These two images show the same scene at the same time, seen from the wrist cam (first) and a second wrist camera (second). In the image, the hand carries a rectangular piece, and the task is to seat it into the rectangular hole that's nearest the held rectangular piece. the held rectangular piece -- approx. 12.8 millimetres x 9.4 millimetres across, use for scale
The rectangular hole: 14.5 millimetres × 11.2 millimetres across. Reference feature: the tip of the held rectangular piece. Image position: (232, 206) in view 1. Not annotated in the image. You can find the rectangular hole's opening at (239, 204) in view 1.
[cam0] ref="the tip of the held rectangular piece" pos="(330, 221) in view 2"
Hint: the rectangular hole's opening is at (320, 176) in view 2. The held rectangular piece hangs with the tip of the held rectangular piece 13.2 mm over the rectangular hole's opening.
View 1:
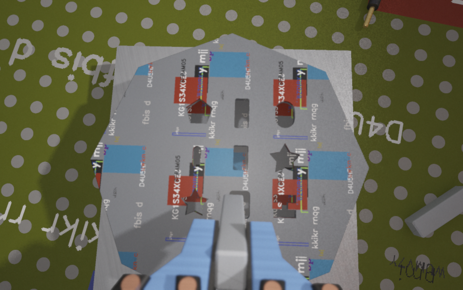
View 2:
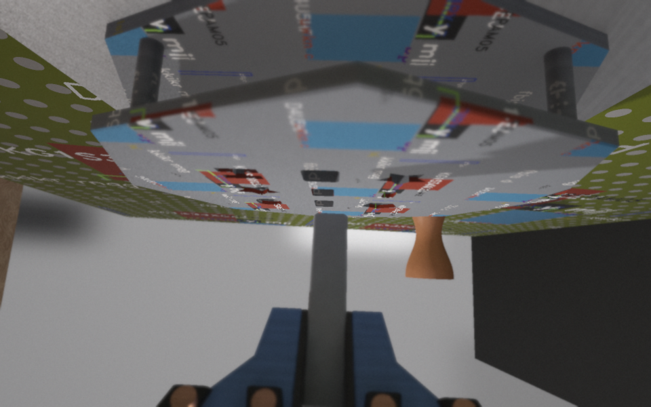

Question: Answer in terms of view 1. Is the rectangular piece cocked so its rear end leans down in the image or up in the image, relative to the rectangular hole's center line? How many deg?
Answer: Down, 17.1°
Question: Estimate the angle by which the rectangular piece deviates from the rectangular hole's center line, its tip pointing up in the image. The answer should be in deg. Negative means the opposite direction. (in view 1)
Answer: +17.1
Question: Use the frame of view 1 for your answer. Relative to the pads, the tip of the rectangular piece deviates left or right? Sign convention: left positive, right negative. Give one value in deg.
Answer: +0.1
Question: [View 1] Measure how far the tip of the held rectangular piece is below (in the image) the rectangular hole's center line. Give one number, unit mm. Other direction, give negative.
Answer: 0
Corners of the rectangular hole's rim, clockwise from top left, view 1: (229, 190), (250, 191), (249, 219), (228, 218)
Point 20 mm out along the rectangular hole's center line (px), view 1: (240, 209)
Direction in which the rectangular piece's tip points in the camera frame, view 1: [0.02, -0.16, 0.99]
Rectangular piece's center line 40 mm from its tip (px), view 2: (324, 374)
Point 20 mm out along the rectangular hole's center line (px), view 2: (317, 244)
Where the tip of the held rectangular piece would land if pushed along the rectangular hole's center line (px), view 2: (332, 177)
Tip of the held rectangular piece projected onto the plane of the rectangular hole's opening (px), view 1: (233, 203)
